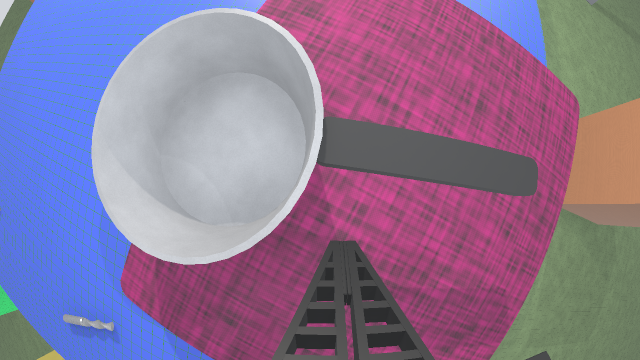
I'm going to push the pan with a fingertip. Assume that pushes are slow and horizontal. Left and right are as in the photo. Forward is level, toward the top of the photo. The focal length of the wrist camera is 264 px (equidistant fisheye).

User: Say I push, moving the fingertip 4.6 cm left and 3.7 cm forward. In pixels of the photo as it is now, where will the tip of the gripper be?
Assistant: (247, 169)

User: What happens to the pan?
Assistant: It slides along with almost no turn.

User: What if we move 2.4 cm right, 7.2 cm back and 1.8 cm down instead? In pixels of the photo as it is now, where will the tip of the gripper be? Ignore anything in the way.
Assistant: (376, 350)
